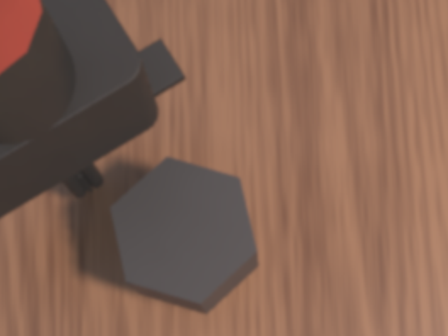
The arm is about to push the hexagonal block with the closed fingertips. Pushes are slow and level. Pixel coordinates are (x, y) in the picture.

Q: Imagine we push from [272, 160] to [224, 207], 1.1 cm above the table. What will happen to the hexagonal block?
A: It slides along with almost no turn.
